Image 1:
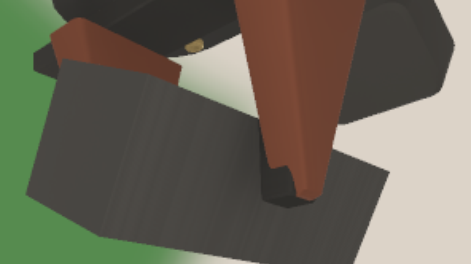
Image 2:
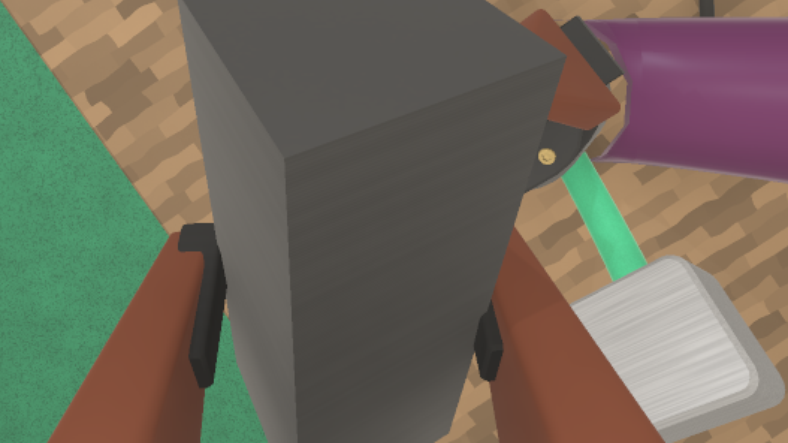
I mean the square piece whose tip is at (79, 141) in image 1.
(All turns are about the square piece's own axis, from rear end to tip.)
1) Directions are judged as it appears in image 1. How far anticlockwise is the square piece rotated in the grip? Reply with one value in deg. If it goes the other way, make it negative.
-27.2
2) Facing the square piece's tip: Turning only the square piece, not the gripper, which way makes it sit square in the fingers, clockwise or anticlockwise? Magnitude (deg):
27.2 degrees anticlockwise
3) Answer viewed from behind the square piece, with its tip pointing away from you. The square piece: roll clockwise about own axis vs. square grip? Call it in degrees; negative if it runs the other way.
-27.2
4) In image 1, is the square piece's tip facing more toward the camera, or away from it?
toward
